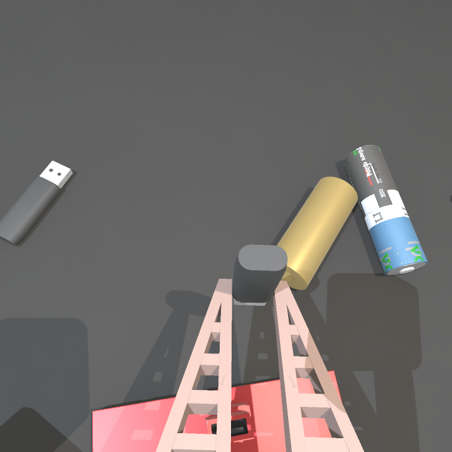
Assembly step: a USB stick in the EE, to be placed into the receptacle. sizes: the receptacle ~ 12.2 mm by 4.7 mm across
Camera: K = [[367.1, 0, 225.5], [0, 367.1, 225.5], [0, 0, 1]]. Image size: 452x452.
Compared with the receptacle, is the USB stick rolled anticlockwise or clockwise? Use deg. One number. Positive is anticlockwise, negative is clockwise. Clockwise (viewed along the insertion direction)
-10
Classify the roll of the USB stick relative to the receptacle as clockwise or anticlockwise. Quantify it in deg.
Clockwise, 10°
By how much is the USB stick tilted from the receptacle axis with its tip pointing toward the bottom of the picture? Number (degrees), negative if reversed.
0
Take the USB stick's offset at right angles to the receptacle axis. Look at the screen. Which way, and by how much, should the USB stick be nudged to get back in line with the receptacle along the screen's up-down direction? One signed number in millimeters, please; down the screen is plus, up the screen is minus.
+44.0 mm
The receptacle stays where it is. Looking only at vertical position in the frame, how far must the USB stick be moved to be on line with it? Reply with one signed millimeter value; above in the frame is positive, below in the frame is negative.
-44.0 mm
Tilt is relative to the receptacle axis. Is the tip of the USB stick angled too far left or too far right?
Too far right
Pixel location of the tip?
[249, 299]
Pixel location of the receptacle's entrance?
[229, 428]
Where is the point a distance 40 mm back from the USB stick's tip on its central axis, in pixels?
[259, 267]
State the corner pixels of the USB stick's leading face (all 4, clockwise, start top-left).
[233, 293], [264, 294], [264, 305], [233, 304]
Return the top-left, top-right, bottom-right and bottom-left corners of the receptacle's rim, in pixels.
[210, 424], [245, 418], [248, 433], [212, 440]
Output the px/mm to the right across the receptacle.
2.9
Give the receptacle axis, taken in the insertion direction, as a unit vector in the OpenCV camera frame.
[-0.07, 0.41, 0.91]
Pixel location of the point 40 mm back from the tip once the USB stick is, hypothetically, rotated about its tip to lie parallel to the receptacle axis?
[267, 268]
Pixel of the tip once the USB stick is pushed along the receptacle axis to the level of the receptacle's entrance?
[248, 300]
